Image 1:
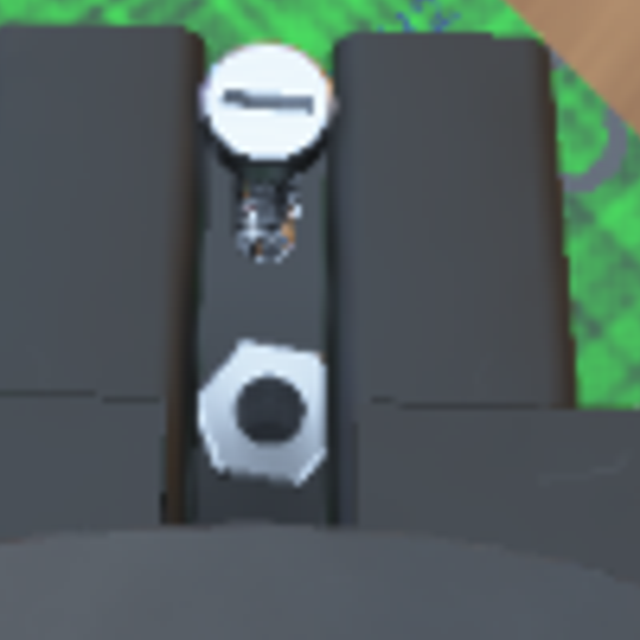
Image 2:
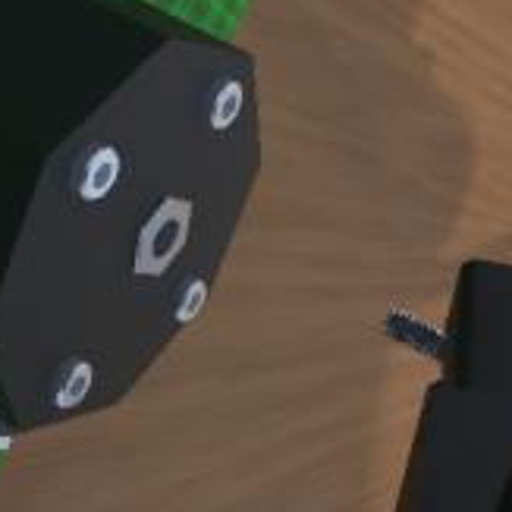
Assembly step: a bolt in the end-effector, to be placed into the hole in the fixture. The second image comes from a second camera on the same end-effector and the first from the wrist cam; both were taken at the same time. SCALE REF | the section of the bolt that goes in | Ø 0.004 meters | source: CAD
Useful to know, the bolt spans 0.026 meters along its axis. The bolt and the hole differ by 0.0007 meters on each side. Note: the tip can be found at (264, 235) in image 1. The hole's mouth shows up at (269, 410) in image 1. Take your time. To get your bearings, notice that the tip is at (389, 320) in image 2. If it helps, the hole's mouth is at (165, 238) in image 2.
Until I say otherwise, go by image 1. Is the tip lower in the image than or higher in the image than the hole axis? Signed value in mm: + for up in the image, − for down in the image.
4.8
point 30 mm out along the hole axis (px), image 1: (273, 304)
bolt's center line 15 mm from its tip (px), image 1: (266, 162)
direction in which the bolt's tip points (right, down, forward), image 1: [-0.03, 0.31, 0.95]
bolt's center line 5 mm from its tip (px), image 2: (424, 339)
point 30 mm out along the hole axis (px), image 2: (371, 347)
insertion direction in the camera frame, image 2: [-0.88, -0.46, 0.14]
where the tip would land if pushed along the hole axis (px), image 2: (188, 215)
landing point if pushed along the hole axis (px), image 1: (262, 348)
